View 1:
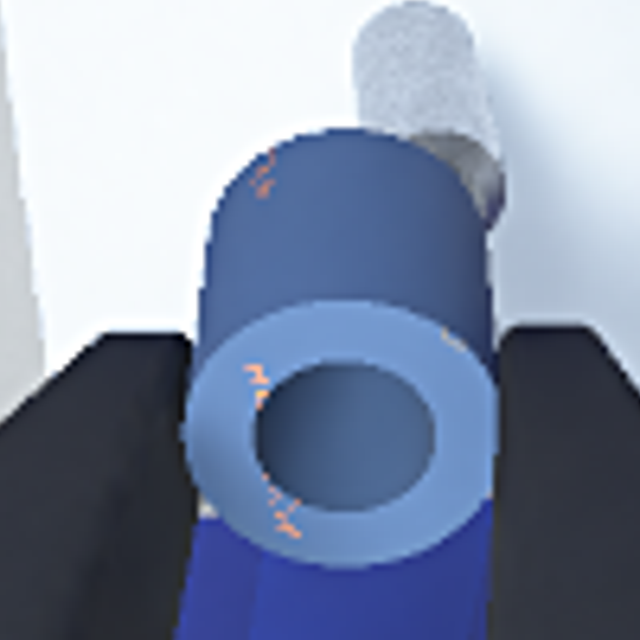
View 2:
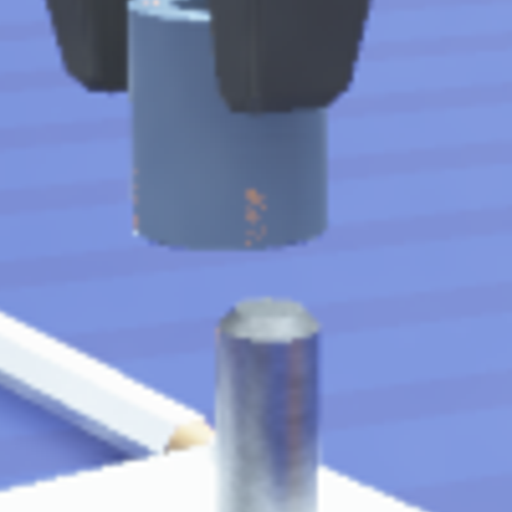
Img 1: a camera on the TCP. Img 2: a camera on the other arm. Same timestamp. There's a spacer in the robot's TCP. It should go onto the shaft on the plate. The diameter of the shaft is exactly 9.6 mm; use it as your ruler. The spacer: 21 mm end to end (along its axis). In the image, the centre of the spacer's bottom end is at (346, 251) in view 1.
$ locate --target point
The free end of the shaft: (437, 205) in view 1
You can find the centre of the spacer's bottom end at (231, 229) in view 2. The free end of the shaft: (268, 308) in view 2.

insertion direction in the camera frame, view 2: [-0.05, 0.95, 0.32]

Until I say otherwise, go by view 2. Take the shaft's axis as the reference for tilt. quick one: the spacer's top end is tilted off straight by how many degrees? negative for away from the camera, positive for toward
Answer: -2°

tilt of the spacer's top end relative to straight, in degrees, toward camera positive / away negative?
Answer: -2°
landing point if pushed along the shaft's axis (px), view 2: (230, 291)
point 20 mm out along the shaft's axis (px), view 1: (463, 367)
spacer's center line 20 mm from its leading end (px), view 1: (344, 427)
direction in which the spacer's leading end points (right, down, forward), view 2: [-0.02, 0.96, 0.29]

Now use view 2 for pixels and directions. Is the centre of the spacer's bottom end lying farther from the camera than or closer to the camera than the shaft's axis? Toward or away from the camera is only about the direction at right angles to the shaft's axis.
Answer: farther

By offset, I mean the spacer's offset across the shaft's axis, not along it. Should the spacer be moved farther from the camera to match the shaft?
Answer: No
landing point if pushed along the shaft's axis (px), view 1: (342, 207)
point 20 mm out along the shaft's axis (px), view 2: (271, 95)
